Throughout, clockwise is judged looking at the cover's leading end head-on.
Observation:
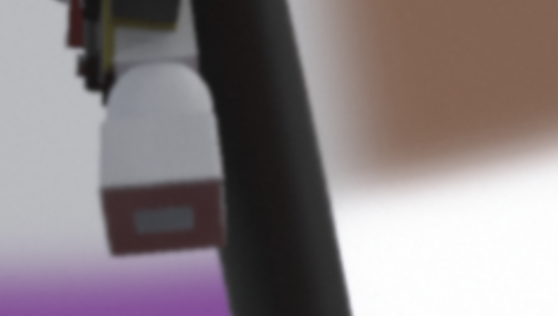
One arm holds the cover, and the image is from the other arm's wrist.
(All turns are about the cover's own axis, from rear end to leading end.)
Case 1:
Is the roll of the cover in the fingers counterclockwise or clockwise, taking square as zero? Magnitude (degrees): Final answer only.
12 degrees counterclockwise
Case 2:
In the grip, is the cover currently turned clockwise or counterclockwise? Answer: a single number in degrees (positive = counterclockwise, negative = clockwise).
12
